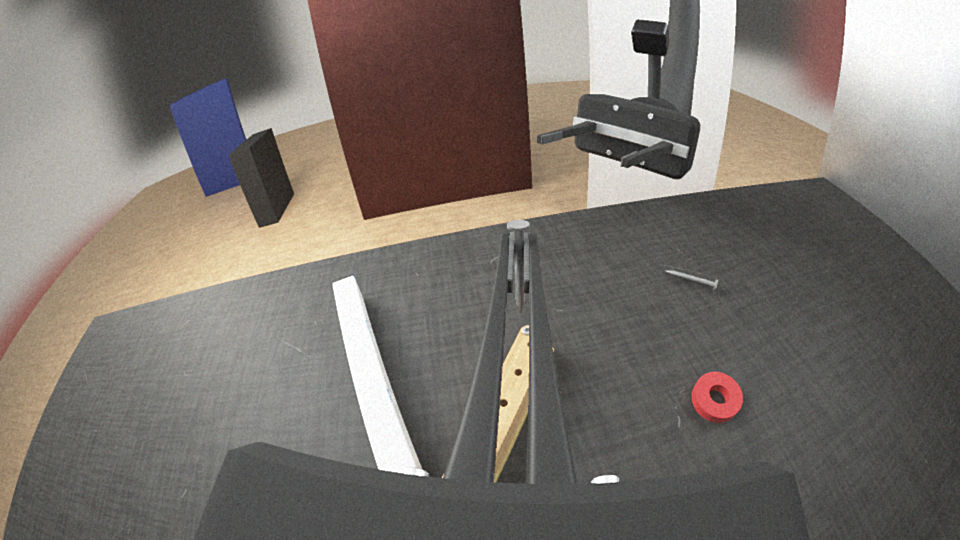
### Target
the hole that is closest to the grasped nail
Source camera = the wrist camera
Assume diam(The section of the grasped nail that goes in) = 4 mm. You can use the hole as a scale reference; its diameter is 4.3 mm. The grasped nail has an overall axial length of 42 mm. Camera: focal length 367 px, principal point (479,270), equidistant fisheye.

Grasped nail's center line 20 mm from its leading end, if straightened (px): (519,278)
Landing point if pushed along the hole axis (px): (522,366)
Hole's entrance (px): (518,372)
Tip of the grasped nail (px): (520,312)
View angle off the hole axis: 35°

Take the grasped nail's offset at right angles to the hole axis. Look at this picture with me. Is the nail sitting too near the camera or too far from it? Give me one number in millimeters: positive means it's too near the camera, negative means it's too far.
-4 mm

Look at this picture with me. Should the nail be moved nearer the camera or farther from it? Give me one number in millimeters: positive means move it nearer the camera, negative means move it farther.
+4 mm
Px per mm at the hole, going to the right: 1.9
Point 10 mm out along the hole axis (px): (517,360)
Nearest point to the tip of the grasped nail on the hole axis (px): (515,318)

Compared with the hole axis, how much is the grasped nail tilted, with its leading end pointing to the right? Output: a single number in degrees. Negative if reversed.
-1

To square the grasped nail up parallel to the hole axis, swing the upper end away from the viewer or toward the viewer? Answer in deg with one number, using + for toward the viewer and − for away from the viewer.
10
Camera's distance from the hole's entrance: 19.4 cm
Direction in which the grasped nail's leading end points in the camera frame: [0.08, 0.87, 0.49]

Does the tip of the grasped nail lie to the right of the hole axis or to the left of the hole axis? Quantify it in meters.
Right, 0.002 m
